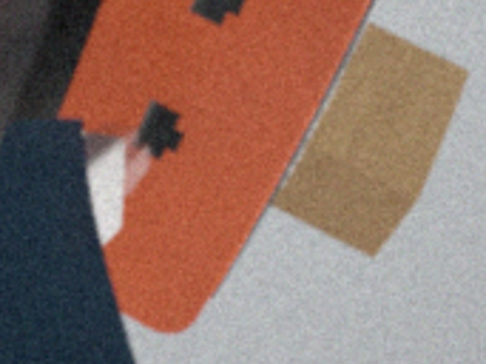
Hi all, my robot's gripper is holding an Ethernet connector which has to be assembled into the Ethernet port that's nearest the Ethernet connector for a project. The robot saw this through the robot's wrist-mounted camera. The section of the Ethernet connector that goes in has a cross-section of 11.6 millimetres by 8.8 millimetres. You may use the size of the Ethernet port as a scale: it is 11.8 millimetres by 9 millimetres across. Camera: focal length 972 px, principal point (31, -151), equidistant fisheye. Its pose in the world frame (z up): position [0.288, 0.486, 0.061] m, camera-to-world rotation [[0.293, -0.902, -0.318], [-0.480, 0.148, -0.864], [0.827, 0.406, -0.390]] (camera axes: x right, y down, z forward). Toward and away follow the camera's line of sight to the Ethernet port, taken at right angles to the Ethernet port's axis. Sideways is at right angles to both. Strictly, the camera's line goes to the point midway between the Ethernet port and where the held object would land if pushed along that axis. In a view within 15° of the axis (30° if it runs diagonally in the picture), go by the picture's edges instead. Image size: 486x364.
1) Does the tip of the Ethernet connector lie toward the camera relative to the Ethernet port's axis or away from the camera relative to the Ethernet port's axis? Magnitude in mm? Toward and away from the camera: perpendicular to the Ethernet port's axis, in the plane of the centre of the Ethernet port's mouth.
toward, 1.7 mm

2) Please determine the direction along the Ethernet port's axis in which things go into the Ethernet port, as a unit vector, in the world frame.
[0.00, -1.00, 0.00]

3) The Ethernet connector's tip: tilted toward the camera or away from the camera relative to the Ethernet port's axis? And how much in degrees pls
away, 10.0°

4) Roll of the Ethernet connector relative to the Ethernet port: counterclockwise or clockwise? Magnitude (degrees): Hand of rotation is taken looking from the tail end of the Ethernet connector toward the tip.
counterclockwise, 22.9°

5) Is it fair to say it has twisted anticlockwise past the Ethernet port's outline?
Yes

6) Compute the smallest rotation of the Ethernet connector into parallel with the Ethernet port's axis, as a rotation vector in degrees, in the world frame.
[-1, 0, 10]

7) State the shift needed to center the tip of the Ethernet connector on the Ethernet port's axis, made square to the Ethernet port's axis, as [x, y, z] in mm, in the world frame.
[-2.2, 0.0, 1.2]
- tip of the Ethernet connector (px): (120, 153)
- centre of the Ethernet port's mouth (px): (155, 130)
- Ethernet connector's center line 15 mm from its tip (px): (90, 179)
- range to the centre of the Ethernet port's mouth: 19.3 cm
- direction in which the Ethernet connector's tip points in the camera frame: [0.41, 0.01, 0.91]
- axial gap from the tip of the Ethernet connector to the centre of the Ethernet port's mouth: 16.6 mm
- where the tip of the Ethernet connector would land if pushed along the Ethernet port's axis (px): (154, 118)
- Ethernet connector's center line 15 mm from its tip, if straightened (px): (83, 190)
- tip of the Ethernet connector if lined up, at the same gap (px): (121, 166)
